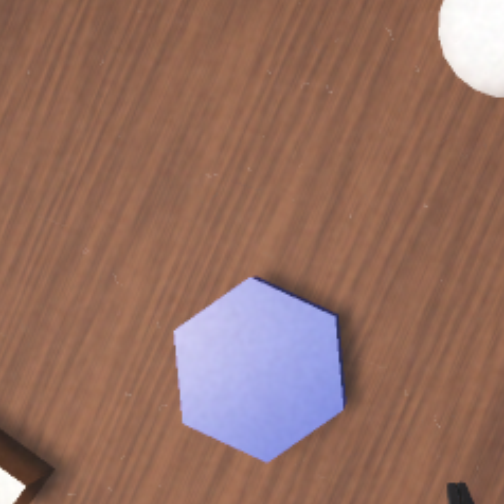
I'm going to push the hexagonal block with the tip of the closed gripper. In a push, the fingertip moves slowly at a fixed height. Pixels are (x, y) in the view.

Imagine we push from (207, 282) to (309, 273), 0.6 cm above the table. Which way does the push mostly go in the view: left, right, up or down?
right

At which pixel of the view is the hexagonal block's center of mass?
(262, 367)

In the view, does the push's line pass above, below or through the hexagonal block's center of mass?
Above it

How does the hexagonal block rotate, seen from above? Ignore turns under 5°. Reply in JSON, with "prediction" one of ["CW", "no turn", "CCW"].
{"prediction": "CW"}
